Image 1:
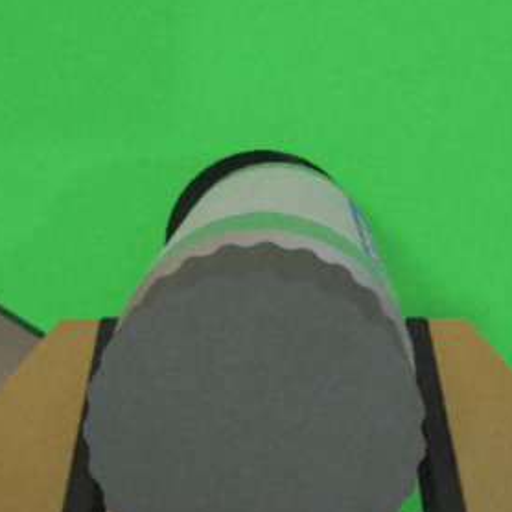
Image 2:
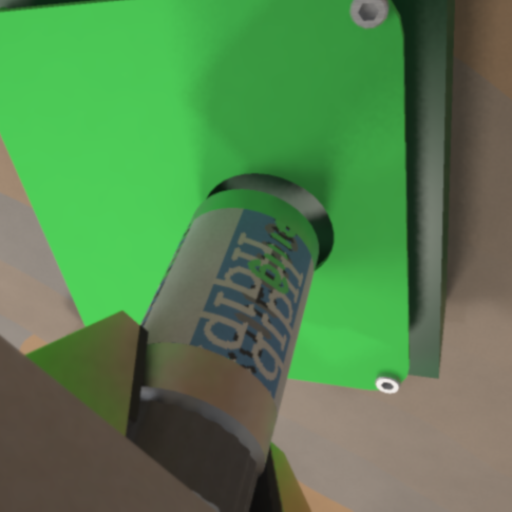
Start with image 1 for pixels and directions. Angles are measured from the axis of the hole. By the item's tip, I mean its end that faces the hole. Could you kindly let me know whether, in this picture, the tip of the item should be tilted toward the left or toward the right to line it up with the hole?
The tip should be tilted toward the left.
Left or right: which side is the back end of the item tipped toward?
Left
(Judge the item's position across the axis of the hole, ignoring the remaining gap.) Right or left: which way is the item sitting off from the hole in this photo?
right
